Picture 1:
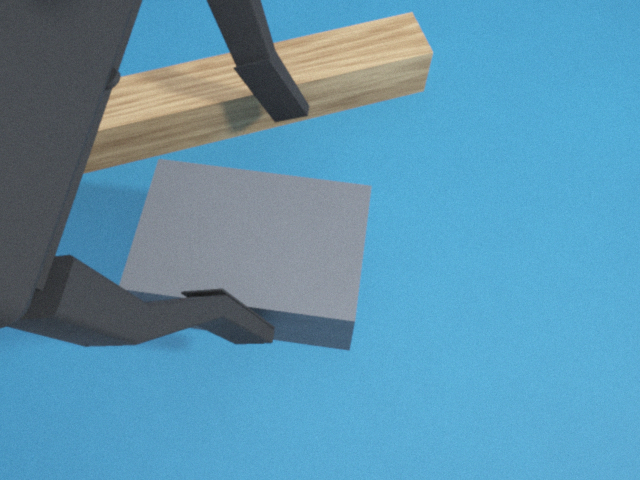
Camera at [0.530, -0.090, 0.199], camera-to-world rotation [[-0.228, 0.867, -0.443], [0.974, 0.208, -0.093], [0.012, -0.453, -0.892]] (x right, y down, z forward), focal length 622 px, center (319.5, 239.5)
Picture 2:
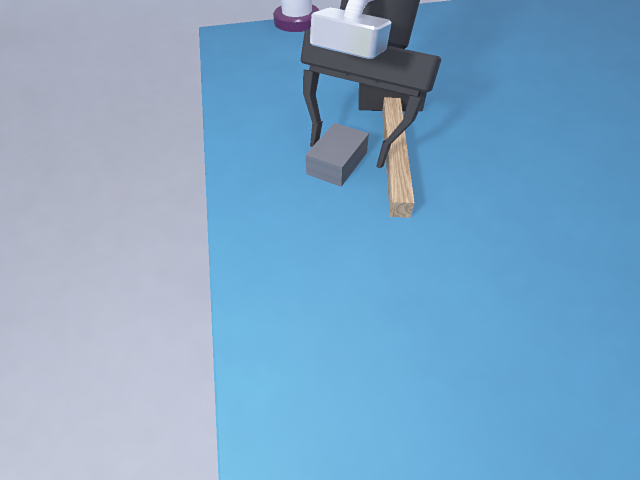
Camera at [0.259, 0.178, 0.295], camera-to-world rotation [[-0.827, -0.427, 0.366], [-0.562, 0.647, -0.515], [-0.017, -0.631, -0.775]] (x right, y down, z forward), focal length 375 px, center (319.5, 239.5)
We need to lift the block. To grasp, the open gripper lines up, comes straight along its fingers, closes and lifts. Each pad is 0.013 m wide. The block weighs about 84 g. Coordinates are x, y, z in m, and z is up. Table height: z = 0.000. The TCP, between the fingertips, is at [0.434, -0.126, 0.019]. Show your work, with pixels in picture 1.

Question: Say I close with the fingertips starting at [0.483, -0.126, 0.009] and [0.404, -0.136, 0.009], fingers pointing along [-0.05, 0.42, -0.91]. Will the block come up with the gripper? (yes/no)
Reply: Open fingertips: [235, 362] and [270, 153]
Their height above the table: 0.009 m
Way in: clear.
The fingers overlap it by 0.025 m from their tips.
Width at the pads: 0.046 m
Once gripped, the pads press on it head-on.
Weight: about 84 g
Center of mass: [254, 254]
The pads can hold that.
Answer: yes
